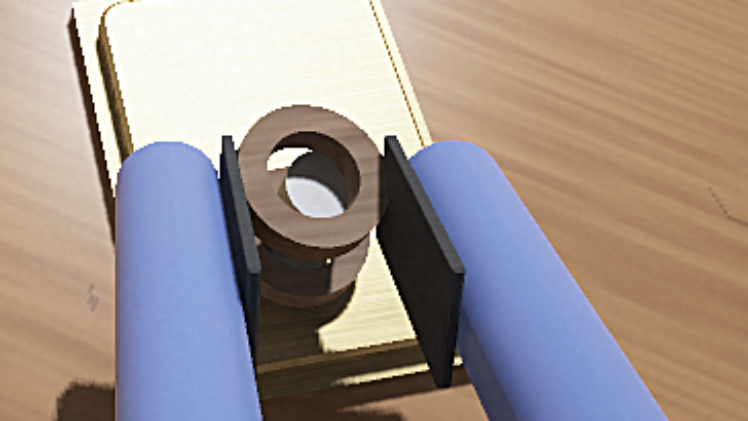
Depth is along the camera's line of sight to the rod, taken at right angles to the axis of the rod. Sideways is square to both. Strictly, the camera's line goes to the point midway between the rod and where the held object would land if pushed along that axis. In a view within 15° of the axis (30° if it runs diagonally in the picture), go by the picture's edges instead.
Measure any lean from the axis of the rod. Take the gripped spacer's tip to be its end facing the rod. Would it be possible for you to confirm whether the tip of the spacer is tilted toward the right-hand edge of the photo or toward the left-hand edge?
It is tilted toward the left-hand edge.

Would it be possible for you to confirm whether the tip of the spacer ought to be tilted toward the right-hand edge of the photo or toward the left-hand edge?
It ought to be tilted toward the right-hand edge.

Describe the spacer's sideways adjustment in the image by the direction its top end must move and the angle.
Left, 3°

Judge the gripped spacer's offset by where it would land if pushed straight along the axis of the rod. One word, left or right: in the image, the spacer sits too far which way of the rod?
left

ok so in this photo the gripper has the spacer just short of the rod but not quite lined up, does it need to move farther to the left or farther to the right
farther to the right

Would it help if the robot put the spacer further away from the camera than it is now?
Yes

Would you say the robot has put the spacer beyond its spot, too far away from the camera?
No
